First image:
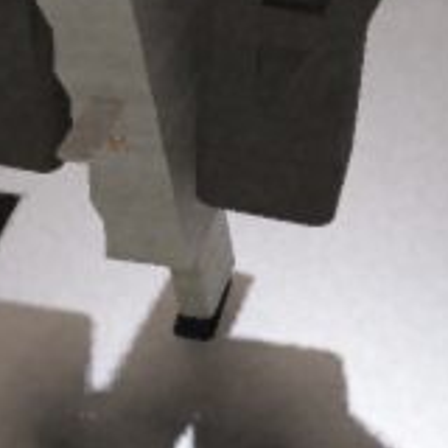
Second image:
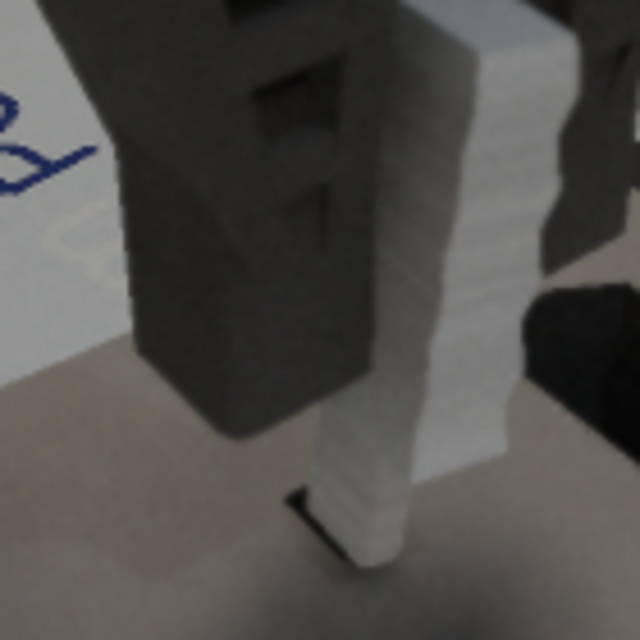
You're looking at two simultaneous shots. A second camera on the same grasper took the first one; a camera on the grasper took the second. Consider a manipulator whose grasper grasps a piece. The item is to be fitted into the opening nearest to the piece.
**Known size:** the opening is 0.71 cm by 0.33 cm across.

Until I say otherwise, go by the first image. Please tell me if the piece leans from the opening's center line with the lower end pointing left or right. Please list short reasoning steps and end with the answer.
Lower end at (207, 287)
20 mm back along its center line: (164, 83)
If it were straight, that would be at (201, 82)
The difference has a component of 37.0 px left
At about 14.31 px/mm, that's 37.0 / 14.31 = 2.6 mm
Its tail end leans asin(2.6 / 20) = 7° that way, so its lower end points right
Answer: right
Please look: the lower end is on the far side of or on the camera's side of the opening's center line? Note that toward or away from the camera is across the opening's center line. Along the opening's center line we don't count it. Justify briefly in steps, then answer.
The first image: lower end at (207, 287), opening at (202, 305)
The second image: lower end at (352, 531), opening at (336, 520)
Let g be the gap along the axis, d the offset away from the first image's camera, and s the offset to the right in the first image
s ≈ 0.5 mm
In the first image it looks 1.4 mm out along the axis: 0.69 g + 0.72 d = 1.4
In the second image it looks -0.6 mm out along the axis: 0.71 g - 0.41 d - 0.58 s = -0.6
Solving: g = 0.4 mm, d = 1.5 mm
Answer: far side
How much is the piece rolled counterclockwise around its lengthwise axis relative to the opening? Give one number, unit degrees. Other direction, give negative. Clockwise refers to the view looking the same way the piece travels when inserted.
-5
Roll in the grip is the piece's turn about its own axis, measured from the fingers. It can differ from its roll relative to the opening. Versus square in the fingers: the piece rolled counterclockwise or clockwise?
clockwise
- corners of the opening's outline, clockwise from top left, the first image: (193, 270), (234, 276), (212, 343), (169, 335)
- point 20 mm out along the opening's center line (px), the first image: (195, 100)
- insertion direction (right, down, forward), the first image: [0.03, 0.82, 0.57]
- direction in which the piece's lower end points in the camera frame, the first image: [0.16, 0.82, 0.56]
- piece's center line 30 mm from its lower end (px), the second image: (423, 75)
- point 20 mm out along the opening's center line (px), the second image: (347, 251)
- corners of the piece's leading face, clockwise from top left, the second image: (302, 505), (341, 492), (403, 557), (363, 572)
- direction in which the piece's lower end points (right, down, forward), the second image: [-0.15, 0.88, 0.44]
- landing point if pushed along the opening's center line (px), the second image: (352, 536)
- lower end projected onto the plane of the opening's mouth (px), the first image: (208, 291)
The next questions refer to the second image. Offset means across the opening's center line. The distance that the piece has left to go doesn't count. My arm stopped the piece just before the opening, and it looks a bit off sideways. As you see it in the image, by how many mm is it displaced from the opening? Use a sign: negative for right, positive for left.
-1.0 mm
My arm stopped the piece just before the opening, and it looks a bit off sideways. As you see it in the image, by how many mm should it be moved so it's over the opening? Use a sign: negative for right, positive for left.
+1.0 mm
